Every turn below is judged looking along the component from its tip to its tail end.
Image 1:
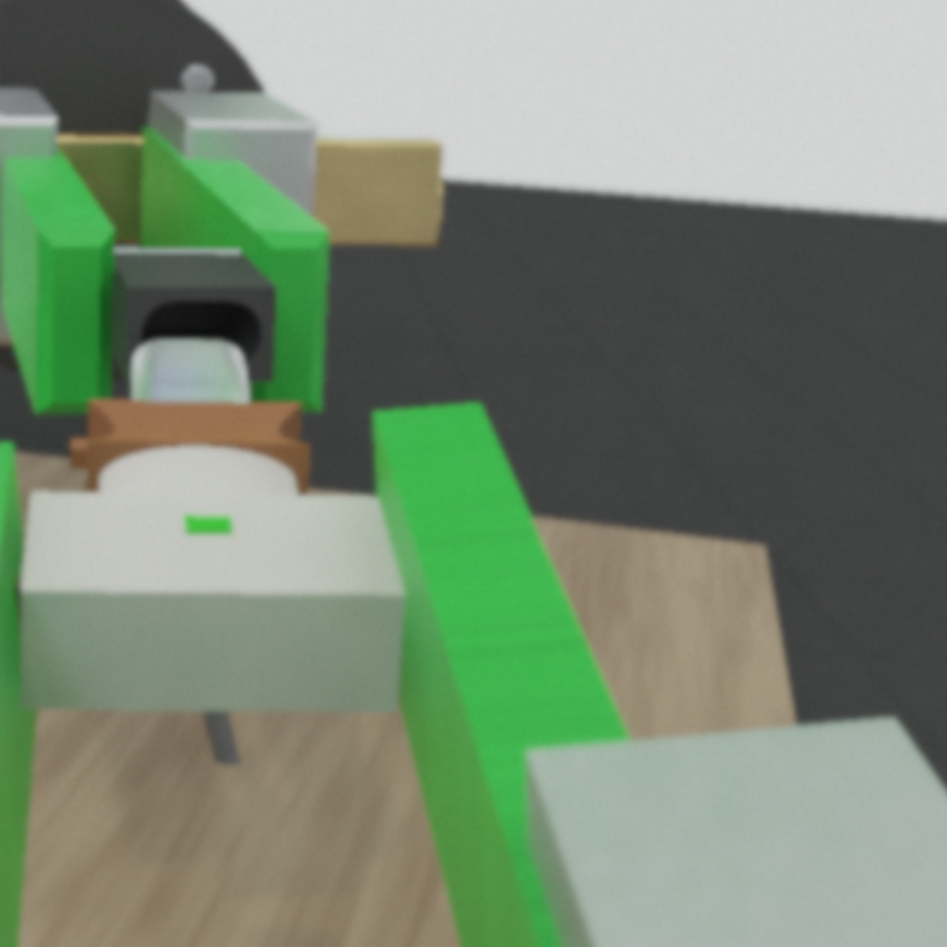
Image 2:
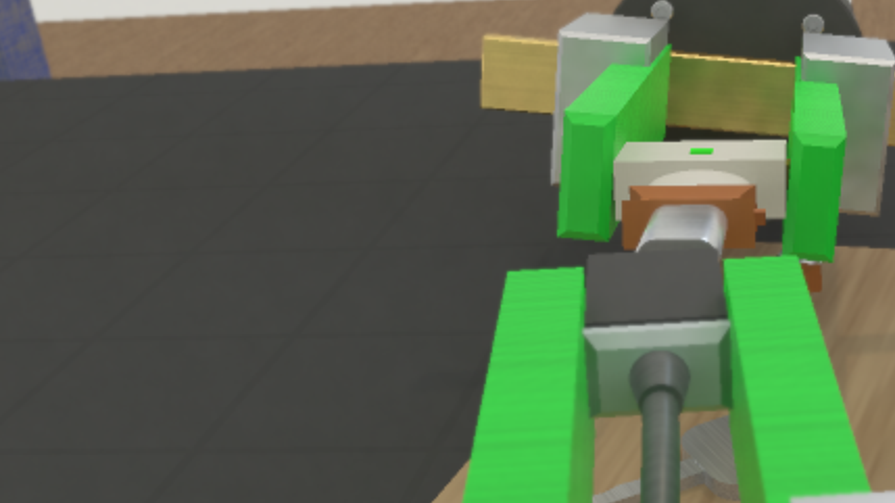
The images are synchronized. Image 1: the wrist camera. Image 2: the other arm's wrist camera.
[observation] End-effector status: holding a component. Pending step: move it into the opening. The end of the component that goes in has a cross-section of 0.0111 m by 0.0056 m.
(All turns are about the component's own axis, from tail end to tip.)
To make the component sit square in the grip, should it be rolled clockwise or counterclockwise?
clockwise

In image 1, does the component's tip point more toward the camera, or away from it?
away

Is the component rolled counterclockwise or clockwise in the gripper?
counterclockwise

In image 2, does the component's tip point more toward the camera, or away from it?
toward
